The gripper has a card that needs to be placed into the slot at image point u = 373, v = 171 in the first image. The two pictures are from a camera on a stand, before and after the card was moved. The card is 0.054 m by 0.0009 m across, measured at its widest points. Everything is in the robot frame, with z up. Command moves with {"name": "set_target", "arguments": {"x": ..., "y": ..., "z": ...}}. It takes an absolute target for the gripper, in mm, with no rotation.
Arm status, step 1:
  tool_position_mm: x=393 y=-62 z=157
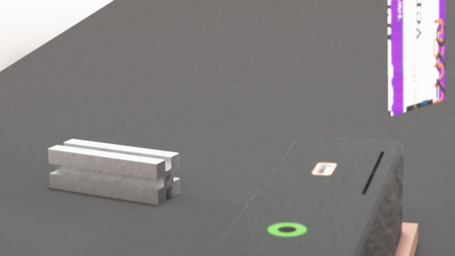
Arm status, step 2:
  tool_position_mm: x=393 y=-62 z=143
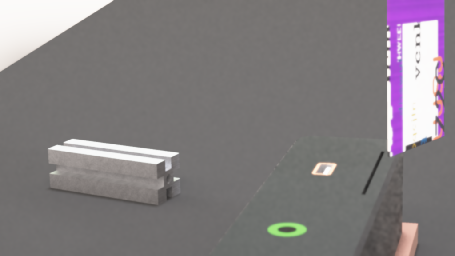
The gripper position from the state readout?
x=393 y=-62 z=143
